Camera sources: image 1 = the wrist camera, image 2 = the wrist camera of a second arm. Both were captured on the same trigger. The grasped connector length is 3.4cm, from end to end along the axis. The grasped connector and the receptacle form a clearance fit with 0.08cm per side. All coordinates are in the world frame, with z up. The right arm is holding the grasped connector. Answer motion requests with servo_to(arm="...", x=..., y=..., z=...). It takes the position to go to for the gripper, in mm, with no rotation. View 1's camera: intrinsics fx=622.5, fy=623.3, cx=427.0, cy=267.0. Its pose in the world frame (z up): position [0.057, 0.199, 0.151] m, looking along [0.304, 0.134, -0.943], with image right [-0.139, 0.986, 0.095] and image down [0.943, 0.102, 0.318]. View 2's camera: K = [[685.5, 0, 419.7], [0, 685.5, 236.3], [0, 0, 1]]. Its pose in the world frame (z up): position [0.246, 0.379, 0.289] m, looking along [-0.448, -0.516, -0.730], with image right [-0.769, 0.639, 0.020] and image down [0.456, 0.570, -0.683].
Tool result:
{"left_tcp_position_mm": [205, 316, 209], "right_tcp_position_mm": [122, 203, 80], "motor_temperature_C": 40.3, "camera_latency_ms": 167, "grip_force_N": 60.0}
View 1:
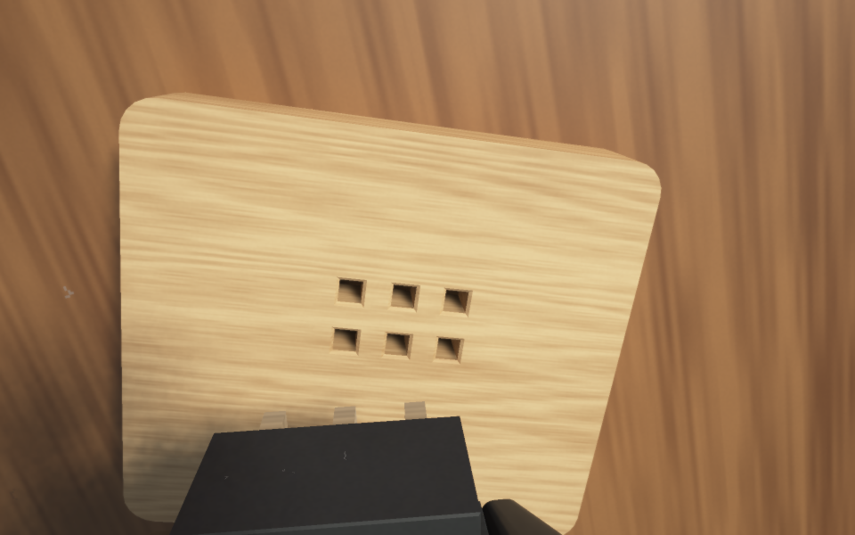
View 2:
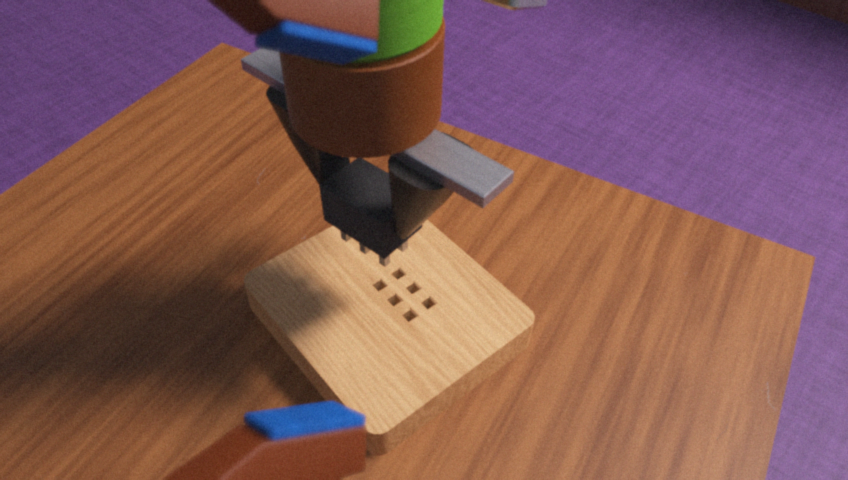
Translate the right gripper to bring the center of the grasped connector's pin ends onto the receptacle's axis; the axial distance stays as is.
servo_to(arm="right", x=113, y=213, z=80)

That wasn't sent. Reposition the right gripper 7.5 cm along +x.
servo_to(arm="right", x=197, y=203, z=80)
